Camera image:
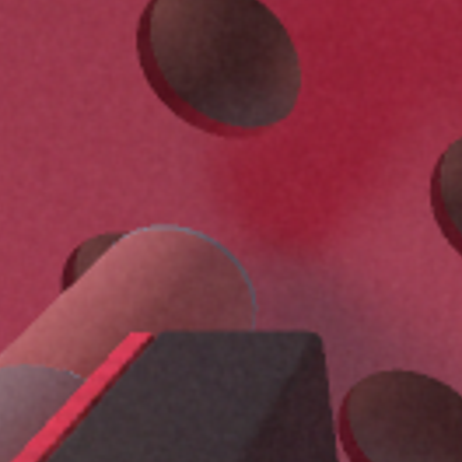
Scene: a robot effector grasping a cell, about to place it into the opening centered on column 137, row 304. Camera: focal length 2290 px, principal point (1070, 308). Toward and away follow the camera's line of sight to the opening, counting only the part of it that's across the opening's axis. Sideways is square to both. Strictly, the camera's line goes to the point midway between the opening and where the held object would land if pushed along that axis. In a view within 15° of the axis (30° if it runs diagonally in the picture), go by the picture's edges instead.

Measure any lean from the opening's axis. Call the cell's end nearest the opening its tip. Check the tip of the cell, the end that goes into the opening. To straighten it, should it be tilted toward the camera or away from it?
Toward the camera
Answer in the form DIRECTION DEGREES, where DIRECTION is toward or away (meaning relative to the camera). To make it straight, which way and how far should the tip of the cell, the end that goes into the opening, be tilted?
toward 9
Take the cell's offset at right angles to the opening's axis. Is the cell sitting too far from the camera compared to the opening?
No
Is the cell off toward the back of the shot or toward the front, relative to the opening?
Toward the front
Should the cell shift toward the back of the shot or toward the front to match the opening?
Toward the back
